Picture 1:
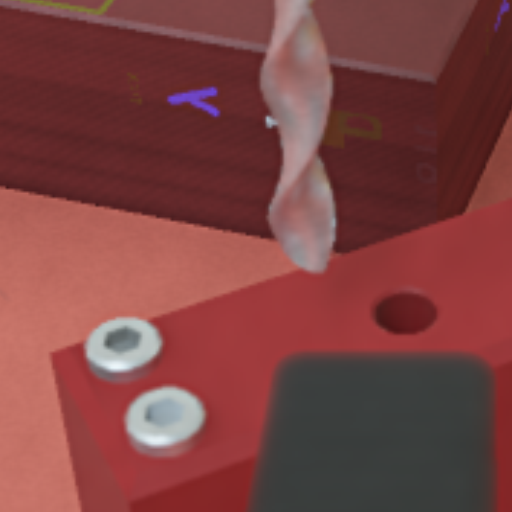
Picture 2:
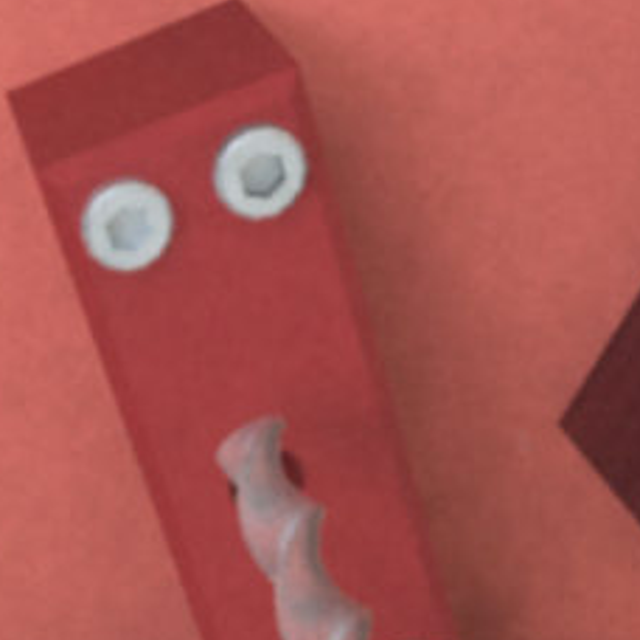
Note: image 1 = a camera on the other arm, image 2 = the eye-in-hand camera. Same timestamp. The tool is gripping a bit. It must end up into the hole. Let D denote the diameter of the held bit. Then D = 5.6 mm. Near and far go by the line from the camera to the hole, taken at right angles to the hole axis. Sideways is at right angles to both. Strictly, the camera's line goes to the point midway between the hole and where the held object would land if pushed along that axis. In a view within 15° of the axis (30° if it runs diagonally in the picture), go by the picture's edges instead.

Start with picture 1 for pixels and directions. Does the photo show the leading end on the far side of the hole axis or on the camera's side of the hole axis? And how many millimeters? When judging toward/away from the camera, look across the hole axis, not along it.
camera's side, 4.8 mm
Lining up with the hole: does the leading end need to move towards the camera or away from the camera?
away
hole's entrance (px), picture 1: (405, 310)
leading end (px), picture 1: (303, 254)
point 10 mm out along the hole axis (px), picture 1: (403, 226)
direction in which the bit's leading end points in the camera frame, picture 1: [-0.05, 0.72, 0.69]
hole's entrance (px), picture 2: (268, 484)
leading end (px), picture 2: (250, 439)
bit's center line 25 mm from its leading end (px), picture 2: (321, 612)
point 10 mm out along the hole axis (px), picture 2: (295, 540)
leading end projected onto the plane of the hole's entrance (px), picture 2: (221, 379)
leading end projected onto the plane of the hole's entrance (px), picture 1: (310, 351)
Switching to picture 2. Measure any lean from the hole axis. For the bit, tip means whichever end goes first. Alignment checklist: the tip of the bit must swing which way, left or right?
left
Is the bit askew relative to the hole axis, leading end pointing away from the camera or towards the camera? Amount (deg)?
0 degrees
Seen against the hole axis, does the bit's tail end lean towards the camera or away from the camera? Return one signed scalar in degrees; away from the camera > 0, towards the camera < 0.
0
